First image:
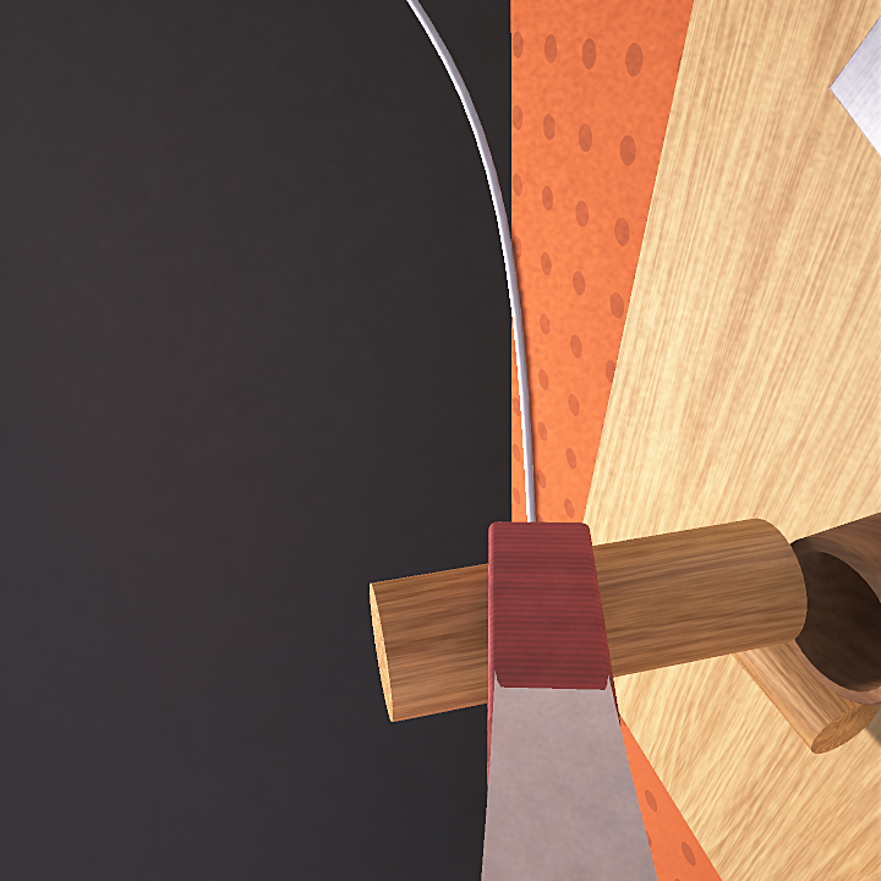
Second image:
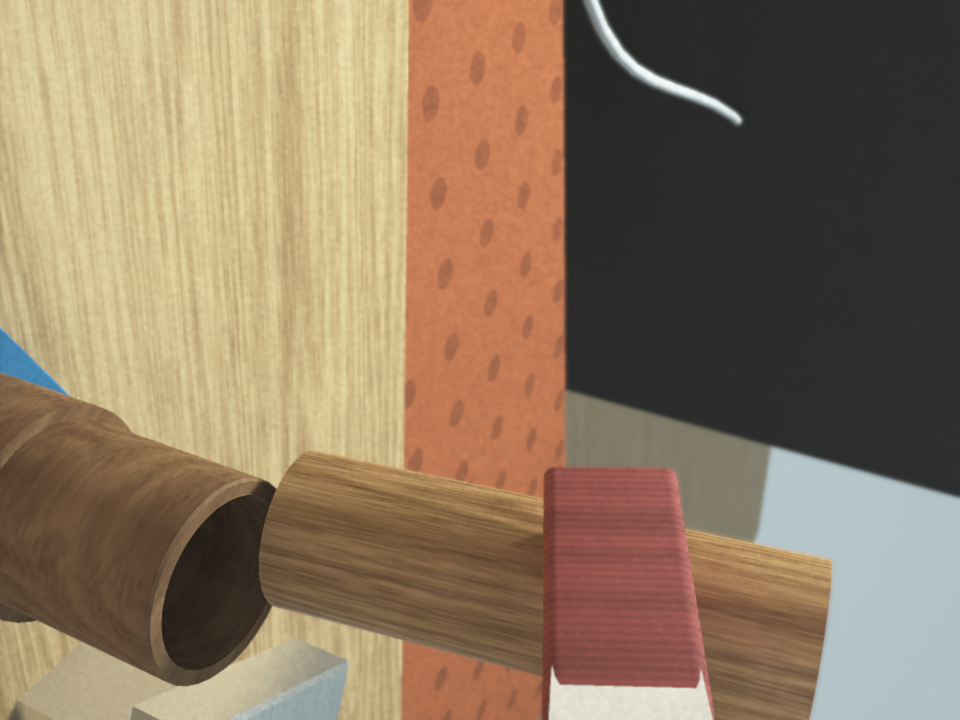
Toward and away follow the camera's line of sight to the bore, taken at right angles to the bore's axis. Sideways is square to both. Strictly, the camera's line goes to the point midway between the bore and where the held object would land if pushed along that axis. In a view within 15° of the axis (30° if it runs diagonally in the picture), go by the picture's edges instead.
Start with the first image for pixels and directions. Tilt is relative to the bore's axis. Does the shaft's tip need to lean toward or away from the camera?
It needs to lean away from the camera.

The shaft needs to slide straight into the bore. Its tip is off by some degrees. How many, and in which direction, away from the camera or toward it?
5 degrees, toward the camera.

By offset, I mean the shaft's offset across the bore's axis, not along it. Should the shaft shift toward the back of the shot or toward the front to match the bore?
Toward the front

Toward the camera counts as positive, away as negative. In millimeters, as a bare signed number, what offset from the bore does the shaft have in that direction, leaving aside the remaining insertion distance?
-8

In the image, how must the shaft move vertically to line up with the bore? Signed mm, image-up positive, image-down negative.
-10 mm

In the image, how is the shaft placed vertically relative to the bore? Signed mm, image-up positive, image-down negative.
+10 mm

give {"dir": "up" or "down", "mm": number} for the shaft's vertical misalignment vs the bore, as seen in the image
{"dir": "up", "mm": 10}

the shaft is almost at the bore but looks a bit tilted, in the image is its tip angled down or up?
its tip is angled down.
